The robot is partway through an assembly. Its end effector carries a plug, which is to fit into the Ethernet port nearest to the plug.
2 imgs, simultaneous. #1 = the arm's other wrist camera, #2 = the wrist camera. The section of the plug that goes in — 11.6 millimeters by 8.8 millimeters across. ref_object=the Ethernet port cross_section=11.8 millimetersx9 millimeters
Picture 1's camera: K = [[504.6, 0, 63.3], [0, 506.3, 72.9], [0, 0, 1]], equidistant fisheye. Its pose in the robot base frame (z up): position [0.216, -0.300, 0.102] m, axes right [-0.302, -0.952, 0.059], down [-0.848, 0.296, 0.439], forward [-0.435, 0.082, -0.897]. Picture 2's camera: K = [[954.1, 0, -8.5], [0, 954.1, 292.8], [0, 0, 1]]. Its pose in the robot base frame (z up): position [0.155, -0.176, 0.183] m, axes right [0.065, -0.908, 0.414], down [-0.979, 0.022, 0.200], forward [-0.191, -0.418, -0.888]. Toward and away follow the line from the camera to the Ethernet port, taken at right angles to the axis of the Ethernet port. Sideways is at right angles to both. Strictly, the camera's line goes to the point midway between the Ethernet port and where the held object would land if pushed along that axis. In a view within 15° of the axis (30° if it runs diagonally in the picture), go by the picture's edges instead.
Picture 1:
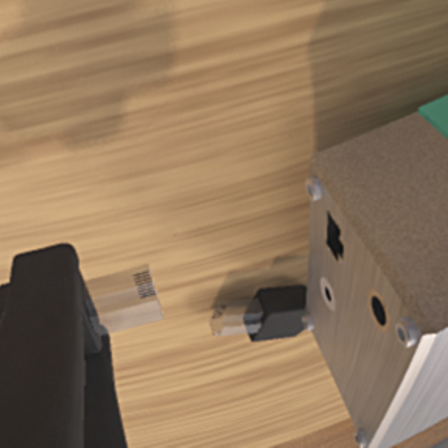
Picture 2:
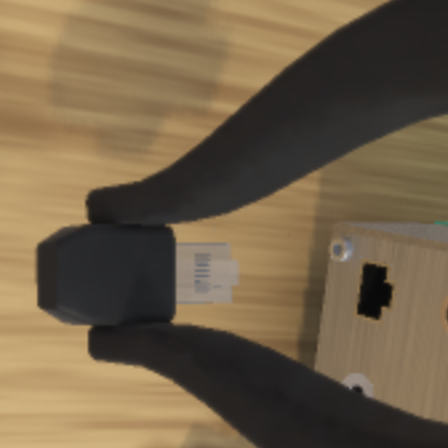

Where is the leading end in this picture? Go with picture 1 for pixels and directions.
[156, 291]
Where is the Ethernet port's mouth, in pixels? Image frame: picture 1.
[333, 236]
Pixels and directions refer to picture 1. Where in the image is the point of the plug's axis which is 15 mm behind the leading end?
[90, 309]
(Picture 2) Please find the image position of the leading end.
[221, 272]
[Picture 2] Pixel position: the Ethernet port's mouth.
[372, 291]
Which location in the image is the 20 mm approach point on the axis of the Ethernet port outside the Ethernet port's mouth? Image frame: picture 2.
[301, 293]
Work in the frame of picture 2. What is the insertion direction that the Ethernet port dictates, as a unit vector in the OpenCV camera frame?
[0.91, -0.02, 0.42]
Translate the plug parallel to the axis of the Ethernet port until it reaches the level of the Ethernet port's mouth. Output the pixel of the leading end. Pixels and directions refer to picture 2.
[381, 270]
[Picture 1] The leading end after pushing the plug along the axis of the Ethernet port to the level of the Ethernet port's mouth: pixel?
[337, 227]
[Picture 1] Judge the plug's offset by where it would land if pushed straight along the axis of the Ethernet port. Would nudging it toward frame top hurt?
Yes
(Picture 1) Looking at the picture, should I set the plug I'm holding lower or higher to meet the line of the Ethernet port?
lower
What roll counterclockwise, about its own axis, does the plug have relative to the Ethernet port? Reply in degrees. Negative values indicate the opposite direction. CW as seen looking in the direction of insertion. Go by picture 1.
11
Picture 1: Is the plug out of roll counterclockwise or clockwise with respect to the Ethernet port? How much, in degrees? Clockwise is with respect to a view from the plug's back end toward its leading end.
counterclockwise, 11°
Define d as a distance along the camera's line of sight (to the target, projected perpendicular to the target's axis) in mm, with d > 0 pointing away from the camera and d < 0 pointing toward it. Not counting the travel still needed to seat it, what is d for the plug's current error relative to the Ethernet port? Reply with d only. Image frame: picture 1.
-5
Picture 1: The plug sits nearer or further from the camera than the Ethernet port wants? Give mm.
Nearer, 5 mm.
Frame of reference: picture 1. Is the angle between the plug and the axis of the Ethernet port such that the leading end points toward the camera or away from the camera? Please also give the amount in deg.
0°
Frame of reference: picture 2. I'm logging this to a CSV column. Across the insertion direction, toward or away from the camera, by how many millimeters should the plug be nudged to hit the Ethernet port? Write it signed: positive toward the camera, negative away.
-3
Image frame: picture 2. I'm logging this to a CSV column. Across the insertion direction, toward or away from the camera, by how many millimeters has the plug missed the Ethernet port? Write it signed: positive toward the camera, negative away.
3
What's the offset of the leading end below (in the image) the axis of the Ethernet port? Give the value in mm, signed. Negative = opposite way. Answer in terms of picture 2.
-4
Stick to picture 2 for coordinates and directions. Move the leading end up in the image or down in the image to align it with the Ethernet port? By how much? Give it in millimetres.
down, 4 mm
